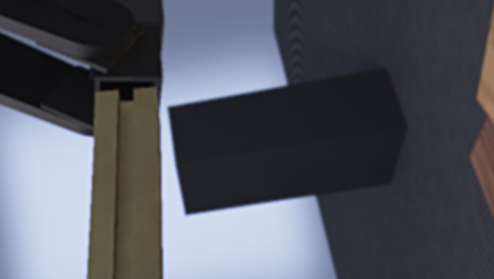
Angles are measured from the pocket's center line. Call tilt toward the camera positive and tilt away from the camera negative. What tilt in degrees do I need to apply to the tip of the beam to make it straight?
-5°
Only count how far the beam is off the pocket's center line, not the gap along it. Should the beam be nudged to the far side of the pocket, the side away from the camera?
Yes
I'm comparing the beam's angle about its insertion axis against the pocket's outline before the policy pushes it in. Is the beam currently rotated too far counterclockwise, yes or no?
Yes.
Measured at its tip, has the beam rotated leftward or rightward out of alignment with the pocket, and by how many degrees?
Rightward, 2°
